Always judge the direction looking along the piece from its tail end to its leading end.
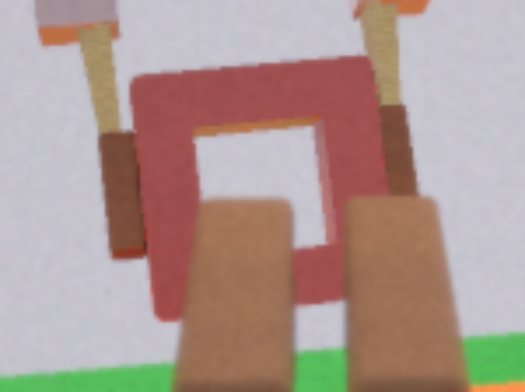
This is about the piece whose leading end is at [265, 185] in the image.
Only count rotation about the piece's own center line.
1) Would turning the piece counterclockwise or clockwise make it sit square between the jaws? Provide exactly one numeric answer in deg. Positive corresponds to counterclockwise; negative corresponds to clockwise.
0
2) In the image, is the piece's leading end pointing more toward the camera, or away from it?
Toward
